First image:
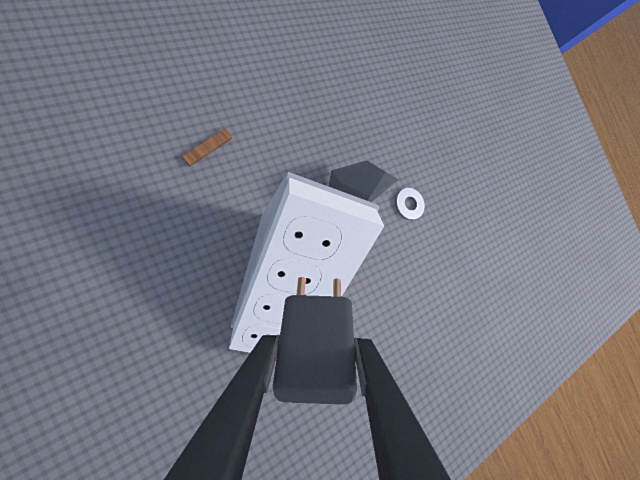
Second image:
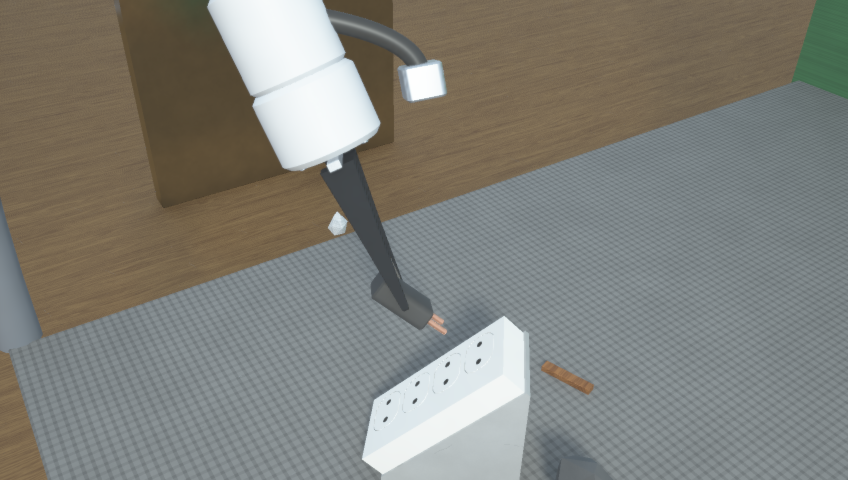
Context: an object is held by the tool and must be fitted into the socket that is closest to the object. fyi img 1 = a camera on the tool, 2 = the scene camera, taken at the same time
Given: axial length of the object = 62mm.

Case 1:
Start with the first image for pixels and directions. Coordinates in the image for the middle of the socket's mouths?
x=312, y=239
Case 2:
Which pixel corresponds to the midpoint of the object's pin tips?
x=319, y=279
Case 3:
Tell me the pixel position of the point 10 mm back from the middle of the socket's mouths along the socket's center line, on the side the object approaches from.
x=313, y=248
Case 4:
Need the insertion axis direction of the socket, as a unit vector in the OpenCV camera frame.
[-0.09, -0.57, 0.81]
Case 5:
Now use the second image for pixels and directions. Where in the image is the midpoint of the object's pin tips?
x=444, y=327
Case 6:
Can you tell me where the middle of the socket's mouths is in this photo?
x=479, y=352
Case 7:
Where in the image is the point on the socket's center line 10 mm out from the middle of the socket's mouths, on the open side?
x=470, y=345
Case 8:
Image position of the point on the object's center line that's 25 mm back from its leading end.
x=417, y=309
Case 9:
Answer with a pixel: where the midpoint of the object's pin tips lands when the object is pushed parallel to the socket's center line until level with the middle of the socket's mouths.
x=477, y=355
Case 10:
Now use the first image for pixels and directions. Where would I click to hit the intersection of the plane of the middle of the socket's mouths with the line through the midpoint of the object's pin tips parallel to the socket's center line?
x=315, y=242
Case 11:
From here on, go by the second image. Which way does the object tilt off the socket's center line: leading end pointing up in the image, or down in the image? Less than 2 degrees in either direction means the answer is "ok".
up
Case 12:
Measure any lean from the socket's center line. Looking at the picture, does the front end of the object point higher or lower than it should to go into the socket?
higher
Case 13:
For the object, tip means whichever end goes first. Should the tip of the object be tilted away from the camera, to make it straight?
Yes
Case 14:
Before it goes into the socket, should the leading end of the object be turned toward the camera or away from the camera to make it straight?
away
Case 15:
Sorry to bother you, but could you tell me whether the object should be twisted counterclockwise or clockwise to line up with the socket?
Clockwise
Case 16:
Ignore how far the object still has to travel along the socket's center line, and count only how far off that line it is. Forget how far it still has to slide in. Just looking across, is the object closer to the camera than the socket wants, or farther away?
closer
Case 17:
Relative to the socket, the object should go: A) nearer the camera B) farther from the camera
B
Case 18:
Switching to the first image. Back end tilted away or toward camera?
away
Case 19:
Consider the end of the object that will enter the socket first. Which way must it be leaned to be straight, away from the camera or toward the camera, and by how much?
Away from the camera, 6.9°
